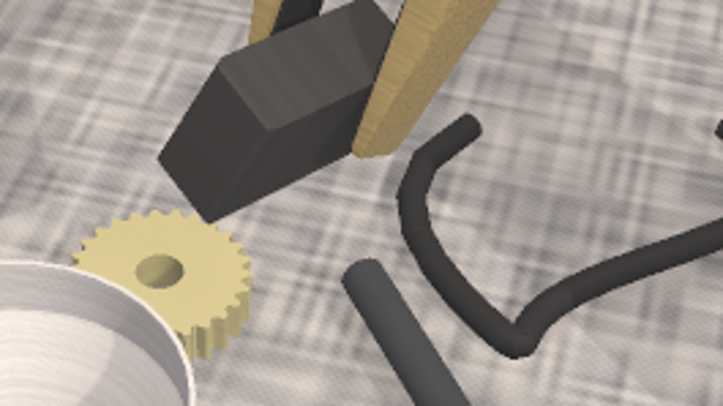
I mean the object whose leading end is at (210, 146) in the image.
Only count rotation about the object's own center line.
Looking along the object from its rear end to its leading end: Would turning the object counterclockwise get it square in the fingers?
no

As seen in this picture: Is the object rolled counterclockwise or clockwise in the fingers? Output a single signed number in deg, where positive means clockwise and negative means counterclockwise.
+24

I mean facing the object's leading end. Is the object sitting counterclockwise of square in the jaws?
no
